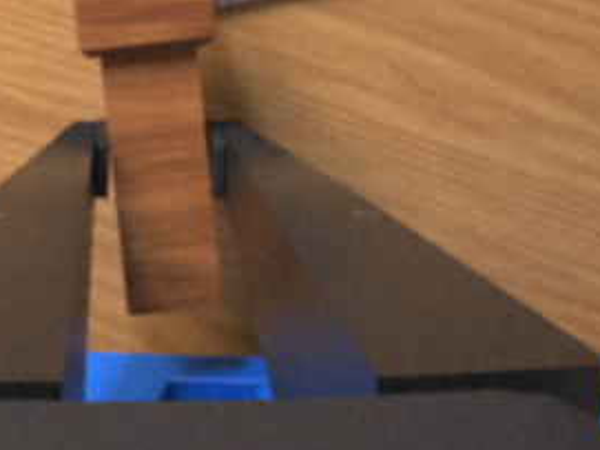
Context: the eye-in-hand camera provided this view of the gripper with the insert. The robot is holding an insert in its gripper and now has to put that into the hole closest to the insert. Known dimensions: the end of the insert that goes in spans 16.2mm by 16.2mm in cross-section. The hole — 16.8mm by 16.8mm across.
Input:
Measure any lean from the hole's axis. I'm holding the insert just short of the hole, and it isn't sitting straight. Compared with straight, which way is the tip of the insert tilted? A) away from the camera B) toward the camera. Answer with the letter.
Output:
B
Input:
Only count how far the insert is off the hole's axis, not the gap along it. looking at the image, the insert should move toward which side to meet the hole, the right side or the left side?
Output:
the right side
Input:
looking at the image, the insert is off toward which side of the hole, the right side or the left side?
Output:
the left side
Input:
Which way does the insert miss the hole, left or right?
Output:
left
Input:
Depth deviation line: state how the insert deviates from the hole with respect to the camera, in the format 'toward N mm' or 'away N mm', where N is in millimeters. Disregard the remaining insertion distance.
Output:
away 8.6 mm
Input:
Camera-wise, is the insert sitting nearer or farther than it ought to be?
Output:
farther
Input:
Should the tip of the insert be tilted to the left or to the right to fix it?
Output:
The tip should be tilted to the left.
